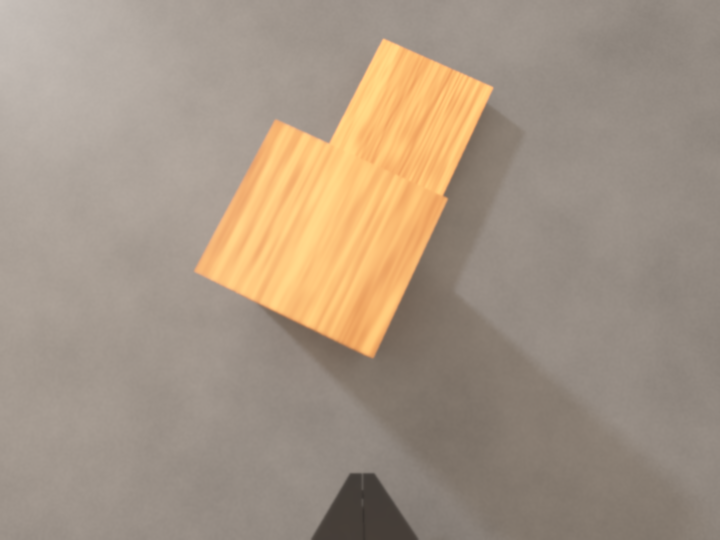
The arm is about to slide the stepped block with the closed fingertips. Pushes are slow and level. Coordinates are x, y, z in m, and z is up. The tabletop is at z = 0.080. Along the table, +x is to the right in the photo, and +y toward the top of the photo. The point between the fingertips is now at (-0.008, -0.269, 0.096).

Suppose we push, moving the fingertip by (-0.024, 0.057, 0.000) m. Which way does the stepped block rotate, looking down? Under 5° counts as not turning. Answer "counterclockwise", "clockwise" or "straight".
clockwise

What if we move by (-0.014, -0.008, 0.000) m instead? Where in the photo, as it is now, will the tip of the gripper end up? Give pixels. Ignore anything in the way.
(305, 531)

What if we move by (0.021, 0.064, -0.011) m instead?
(432, 254)
